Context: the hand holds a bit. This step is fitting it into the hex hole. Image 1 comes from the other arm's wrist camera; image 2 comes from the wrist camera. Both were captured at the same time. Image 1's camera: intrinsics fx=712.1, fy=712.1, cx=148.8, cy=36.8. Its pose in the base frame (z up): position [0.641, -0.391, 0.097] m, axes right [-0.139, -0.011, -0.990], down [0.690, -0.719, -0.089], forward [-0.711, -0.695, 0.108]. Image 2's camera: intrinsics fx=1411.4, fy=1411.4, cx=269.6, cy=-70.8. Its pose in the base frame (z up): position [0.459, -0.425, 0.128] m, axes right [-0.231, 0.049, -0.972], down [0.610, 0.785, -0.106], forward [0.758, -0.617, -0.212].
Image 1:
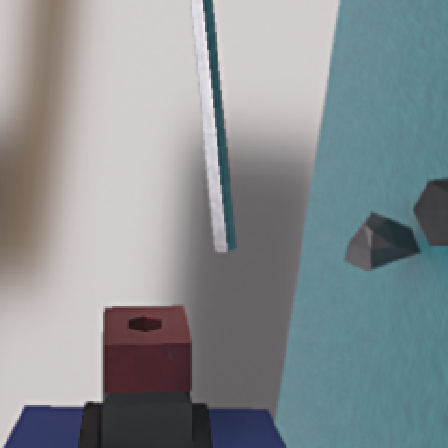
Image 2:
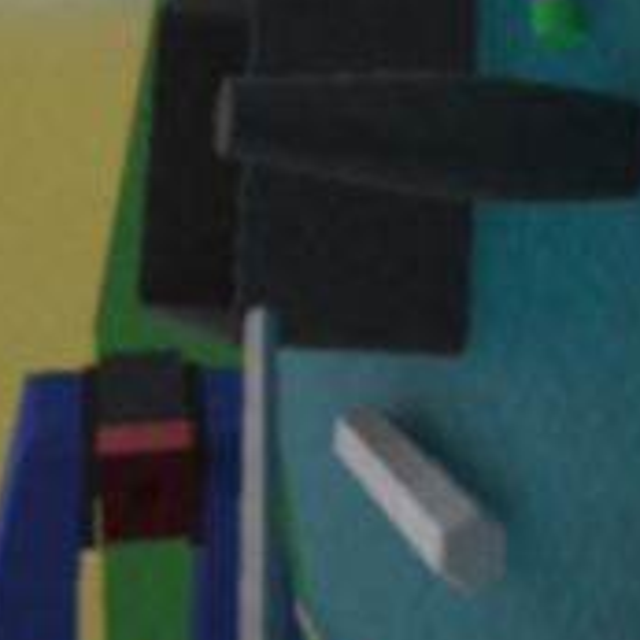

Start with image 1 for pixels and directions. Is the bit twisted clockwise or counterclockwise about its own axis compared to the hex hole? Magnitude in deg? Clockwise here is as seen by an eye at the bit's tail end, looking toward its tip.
Hard to tell from this view: probably between 22° clockwise and 6° counterclockwise. I'd look again from closer, or from another side.
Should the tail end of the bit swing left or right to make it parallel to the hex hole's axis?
right
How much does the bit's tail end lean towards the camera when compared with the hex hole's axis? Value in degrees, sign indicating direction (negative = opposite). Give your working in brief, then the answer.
If it were straight, the bit would be seen about 73° from end-on
It's seen about 70° from end-on
Its tail end leans 73 - 70 = 3° towards the camera, so its tip points away from the camera
So: 3
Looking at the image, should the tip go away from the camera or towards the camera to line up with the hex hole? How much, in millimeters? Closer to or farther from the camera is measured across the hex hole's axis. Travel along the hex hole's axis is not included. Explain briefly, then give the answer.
Image 1: tip at (225, 248), hex hole at (145, 323)
Image 2: tip at (262, 322), hex hole at (146, 495)
Let g be the gap along the axis, d the offset away from image 1's camera, and s the offset to the right in image 1
s ≈ 10.0 mm
In image 1 it looks 9.8 mm out along the axis: 0.92 g + 0.39 d - 0.02 s = 9.8
In image 2 it looks -15.1 mm out along the axis: 0.51 g - 0.86 d + 0.1 s = -15.1
Solving: g = 2.3 mm, d = 20.1 mm
So: towards, 20.1 mm
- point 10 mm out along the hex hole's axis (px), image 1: (145, 235)
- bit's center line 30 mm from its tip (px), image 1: (204, 35)
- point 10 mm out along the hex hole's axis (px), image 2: (149, 553)
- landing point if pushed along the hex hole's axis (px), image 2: (259, 312)
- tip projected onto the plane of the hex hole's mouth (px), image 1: (225, 265)
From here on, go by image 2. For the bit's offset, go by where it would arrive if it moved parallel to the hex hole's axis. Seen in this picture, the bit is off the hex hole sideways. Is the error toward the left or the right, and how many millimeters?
Toward the right, 13.8 mm
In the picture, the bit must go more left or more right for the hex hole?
More left
